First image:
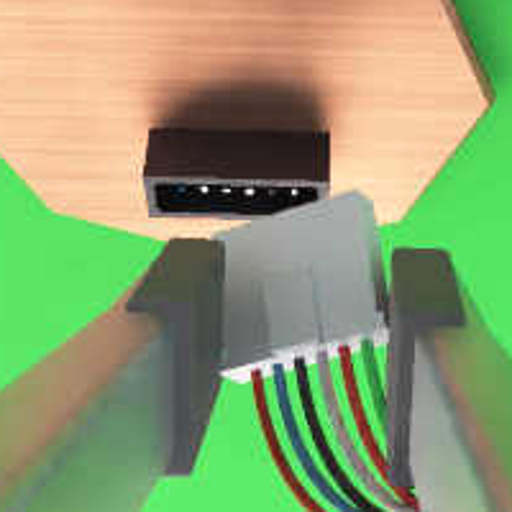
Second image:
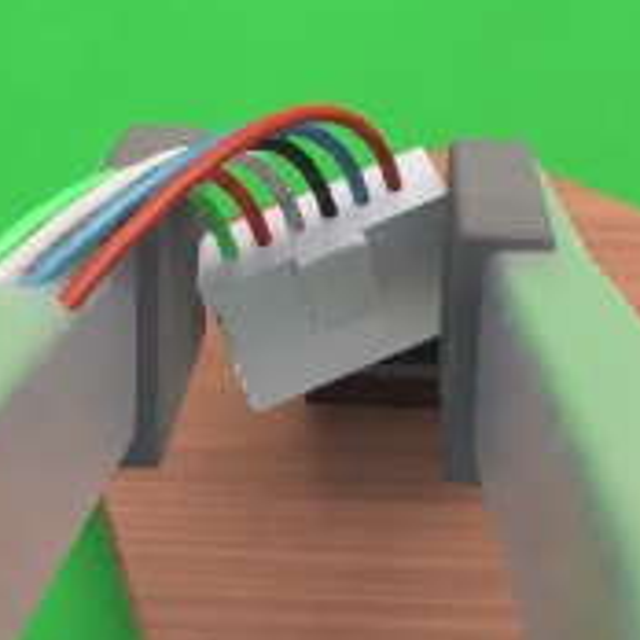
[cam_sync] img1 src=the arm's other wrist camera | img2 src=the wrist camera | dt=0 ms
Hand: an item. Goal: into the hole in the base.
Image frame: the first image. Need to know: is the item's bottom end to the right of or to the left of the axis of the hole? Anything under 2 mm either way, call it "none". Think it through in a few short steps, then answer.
Leading end at (291, 217), hole at (237, 199)
Gap along the axis ≈ 5.7 mm
Pushed straight in, it lands at (293, 183)
Its miss has a component of 54.5 px to the right
Scale that way ≈ 7.62 px/mm
Offset = 54.5 / 7.62 = 7.2 mm
Answer: Right
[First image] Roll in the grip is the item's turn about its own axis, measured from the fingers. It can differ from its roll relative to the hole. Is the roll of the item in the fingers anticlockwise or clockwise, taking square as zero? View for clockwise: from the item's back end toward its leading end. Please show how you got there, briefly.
Across its leading end, its midline runs from (219, 240) to (366, 194)
Square in the fingers, that would run from (209, 227) to (372, 207)
So it's rolled about 24° anticlockwise
Answer: Anticlockwise
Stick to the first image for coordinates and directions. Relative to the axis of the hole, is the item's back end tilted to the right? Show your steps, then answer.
Leading end at (291, 217)
10 mm back along its center line: (301, 290)
If it were straight, that would be at (287, 282)
The difference has a component of 14.8 px to the right
At about 8.06 px/mm, that's 14.8 / 8.06 = 1.8 mm
Its back end leans asin(1.8 / 10) = 10° that way, so its leading end points to the left
Answer: Yes
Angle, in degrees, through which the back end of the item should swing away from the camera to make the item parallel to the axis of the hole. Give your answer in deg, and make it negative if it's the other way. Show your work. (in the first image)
If it were straight, the item would be seen about 53° from end-on
It's seen about 66° from end-on
Its back end leans 66 - 53 = 13° further from the camera, so its leading end points nearer to the camera
Answer: -13
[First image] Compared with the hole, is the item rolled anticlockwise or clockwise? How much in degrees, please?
25° anticlockwise
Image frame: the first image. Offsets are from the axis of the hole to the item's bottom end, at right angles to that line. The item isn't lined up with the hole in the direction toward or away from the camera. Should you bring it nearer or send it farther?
Farther
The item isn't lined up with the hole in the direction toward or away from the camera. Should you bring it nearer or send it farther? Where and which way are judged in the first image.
Farther
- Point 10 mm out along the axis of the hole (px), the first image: (231, 261)
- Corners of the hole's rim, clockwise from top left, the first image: (152, 182), (319, 187), (319, 216), (157, 212)
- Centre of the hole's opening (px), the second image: (433, 334)
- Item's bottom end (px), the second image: (351, 347)
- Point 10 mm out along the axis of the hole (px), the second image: (435, 292)
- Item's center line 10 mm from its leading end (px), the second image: (332, 281)
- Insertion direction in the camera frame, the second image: [0.01, 0.48, 0.88]
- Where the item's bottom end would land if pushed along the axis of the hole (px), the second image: (352, 369)
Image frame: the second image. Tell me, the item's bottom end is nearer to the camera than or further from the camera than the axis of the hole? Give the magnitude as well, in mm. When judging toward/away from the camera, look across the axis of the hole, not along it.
3.6 mm nearer
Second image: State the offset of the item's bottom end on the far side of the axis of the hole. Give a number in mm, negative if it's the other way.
-3.6
